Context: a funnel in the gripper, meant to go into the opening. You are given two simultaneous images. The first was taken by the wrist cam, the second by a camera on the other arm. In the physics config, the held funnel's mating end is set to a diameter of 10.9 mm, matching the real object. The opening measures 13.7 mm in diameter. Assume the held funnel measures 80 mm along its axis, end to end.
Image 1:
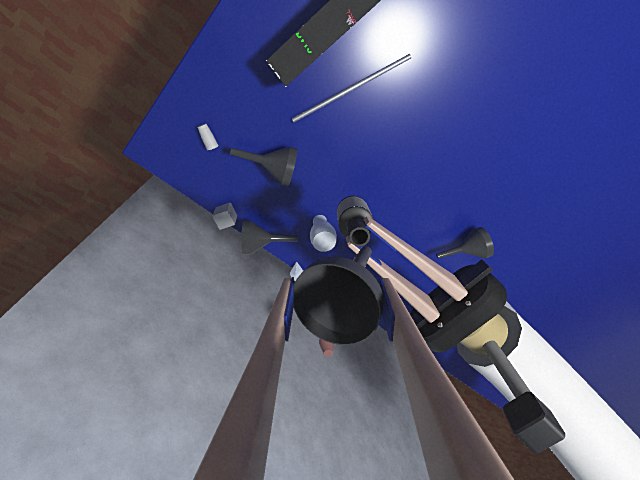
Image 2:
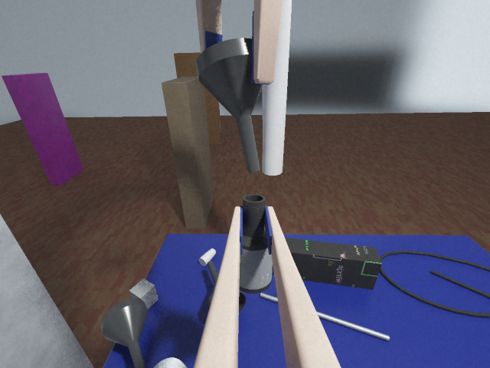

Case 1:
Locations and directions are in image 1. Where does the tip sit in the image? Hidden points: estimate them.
(366, 251)

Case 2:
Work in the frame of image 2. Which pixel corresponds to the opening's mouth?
(254, 198)

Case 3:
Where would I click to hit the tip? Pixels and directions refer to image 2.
(254, 171)

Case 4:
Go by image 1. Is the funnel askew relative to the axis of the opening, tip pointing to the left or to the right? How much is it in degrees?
right, 18°

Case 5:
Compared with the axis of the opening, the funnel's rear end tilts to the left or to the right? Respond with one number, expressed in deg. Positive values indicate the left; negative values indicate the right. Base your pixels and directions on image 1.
18

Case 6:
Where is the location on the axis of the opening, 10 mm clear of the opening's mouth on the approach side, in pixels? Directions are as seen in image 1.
(361, 241)

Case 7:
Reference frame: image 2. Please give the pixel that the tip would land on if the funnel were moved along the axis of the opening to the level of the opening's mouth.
(253, 200)

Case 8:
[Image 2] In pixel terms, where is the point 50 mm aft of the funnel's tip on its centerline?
(240, 102)

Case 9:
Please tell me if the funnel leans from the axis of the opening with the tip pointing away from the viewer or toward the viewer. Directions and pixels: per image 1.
away

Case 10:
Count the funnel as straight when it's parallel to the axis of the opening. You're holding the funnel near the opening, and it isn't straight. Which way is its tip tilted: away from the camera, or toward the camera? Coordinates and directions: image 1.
away

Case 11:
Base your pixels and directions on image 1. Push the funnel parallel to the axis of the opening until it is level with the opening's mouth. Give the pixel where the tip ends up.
(362, 240)

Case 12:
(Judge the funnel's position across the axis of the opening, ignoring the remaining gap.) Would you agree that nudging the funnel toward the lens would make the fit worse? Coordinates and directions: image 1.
No

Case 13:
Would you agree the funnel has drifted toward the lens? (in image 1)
No

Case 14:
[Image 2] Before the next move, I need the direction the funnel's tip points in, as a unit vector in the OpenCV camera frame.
[0.20, 0.98, 0.03]

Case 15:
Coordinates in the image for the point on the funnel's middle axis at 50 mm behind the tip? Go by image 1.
(348, 281)

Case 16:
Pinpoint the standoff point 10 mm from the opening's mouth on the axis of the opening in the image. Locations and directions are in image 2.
(254, 185)

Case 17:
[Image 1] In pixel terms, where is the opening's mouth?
(359, 237)

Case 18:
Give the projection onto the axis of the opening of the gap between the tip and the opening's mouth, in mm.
22 mm
